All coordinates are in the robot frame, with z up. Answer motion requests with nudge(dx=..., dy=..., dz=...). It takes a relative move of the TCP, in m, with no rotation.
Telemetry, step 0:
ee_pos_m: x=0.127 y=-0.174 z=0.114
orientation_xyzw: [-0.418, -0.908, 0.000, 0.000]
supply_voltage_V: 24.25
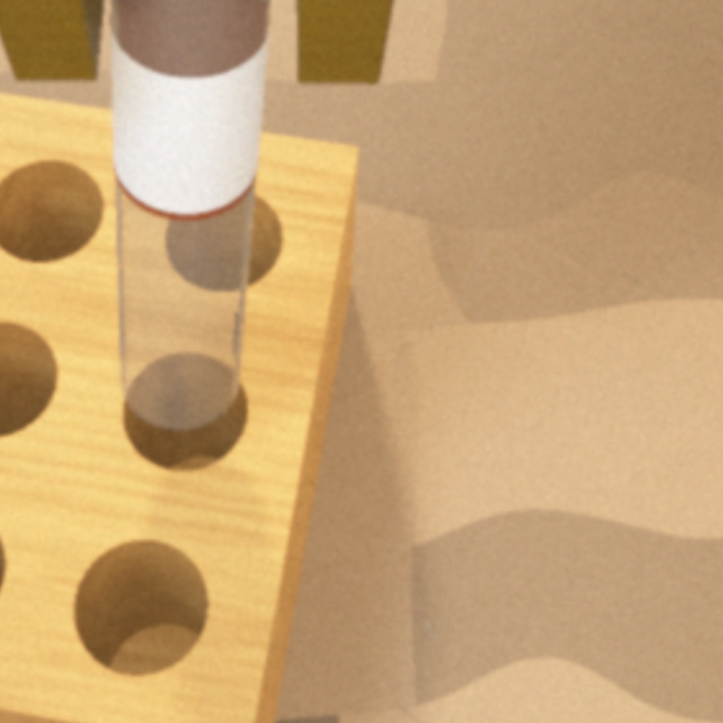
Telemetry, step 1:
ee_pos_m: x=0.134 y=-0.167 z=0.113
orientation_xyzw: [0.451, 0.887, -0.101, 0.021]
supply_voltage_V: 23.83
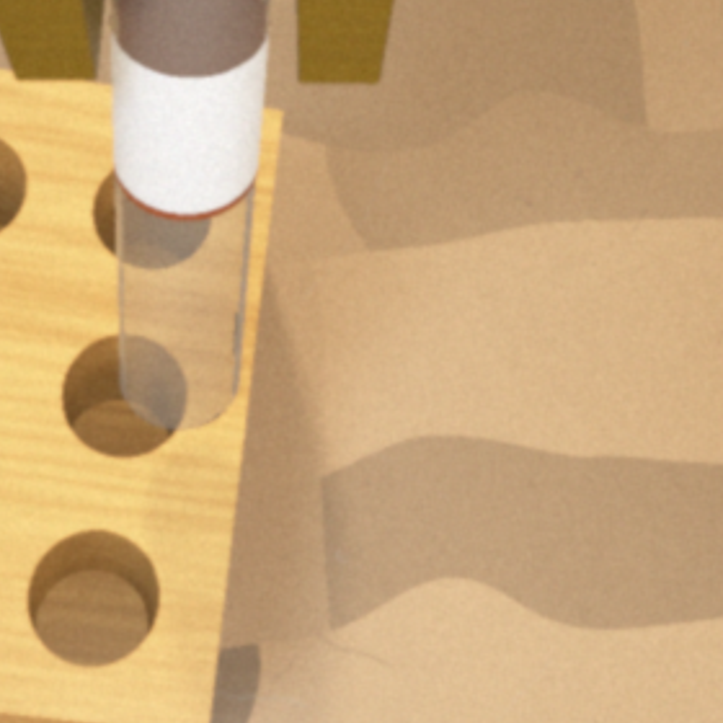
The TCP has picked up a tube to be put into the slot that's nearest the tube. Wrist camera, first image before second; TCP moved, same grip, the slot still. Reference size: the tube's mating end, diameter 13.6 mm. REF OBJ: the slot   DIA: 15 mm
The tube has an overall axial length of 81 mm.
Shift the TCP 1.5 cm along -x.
nudge(dx=-0.015, dy=0.000, dz=0.000)

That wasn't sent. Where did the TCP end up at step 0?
x=0.127 y=-0.174 z=0.114
